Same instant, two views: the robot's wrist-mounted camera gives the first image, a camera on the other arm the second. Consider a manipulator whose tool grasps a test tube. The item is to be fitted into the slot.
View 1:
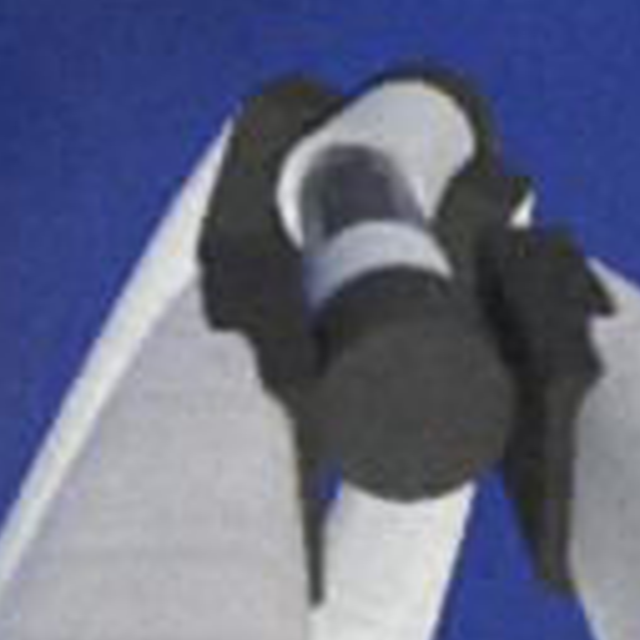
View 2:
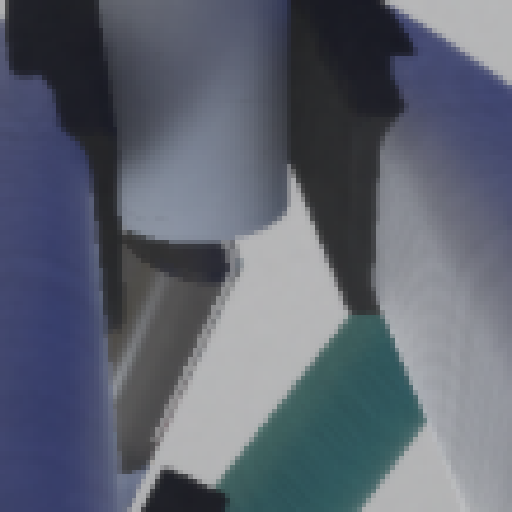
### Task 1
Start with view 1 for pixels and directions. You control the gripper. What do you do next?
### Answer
Tilt the test tube's tail end 22° left, pivoting on its tip. Move the test tube 2.1 mm left and 1.4 mm down in the image. Then slide it straight in.

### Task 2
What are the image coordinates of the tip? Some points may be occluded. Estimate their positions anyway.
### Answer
[356, 202]

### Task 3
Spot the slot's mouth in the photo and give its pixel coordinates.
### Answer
[351, 201]

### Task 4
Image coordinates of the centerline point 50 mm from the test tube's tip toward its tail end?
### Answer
[401, 366]

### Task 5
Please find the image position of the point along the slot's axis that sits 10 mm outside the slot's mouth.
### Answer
[327, 224]

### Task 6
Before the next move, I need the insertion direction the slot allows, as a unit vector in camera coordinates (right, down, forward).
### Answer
[0.30, -0.31, 0.90]

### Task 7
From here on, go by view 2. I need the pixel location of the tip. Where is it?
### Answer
[183, 237]

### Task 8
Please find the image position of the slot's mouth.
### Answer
[197, 203]

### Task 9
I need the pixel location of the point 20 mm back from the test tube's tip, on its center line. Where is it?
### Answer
[123, 373]

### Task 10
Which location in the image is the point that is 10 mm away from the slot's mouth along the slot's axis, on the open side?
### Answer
[199, 284]

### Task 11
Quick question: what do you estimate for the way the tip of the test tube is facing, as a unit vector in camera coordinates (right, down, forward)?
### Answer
[0.33, -0.88, -0.34]

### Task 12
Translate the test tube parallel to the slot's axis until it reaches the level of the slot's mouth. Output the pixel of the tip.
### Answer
[182, 196]

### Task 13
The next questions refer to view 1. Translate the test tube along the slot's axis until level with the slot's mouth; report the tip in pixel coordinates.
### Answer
[367, 191]

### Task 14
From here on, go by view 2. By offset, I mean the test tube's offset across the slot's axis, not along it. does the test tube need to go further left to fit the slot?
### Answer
no
